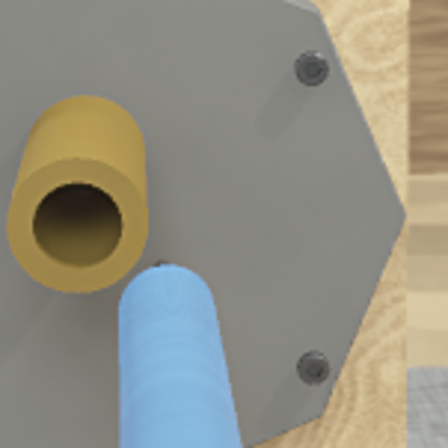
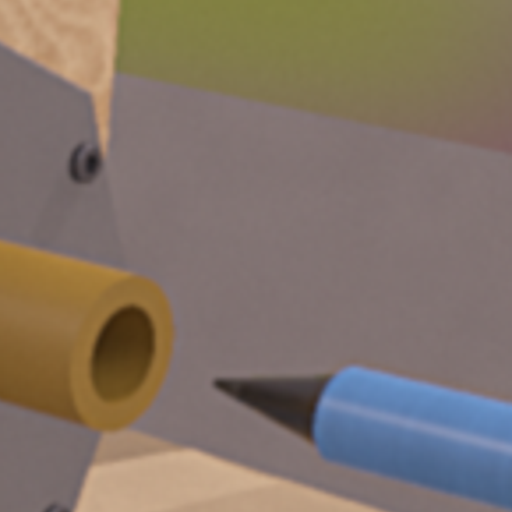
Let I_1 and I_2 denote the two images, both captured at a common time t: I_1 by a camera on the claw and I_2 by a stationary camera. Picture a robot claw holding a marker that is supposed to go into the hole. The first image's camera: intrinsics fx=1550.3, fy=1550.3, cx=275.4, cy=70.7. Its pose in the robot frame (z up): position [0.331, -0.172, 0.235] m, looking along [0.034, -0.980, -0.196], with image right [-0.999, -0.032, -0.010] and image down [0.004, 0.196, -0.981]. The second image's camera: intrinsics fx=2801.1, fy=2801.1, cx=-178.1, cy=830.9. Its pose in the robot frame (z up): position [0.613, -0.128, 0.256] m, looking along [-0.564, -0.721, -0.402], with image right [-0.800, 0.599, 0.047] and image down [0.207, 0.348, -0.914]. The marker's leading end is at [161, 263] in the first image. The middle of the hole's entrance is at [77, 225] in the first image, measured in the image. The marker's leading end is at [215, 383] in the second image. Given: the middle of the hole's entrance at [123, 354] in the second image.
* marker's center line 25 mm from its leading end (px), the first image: [168, 323]
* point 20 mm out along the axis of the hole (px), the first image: [72, 270]
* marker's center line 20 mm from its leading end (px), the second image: [341, 415]
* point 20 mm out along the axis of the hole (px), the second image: [246, 388]
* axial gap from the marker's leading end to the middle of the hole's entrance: 6 mm
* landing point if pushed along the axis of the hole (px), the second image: [179, 373]
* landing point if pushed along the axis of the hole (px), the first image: [161, 250]
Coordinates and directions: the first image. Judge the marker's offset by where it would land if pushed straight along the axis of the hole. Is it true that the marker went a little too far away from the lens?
Yes
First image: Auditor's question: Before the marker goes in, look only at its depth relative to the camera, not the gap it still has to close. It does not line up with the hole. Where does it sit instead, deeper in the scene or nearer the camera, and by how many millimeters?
Deeper in the scene, 4 mm
